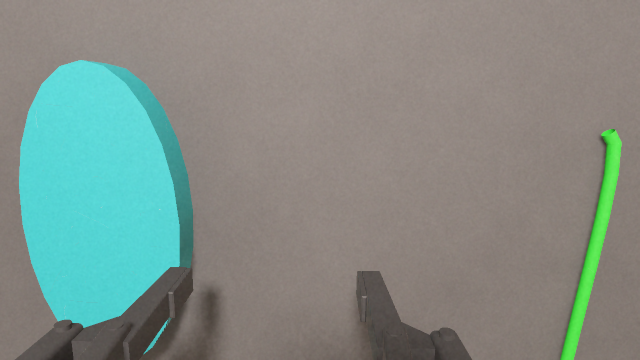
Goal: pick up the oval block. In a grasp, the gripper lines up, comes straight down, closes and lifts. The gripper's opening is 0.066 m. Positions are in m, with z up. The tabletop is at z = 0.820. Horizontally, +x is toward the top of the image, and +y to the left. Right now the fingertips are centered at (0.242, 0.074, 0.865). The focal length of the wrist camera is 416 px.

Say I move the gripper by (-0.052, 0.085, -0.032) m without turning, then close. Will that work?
No.

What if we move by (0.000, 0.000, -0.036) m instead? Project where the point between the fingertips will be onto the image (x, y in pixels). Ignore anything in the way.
(283, 248)

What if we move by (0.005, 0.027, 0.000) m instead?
(206, 268)
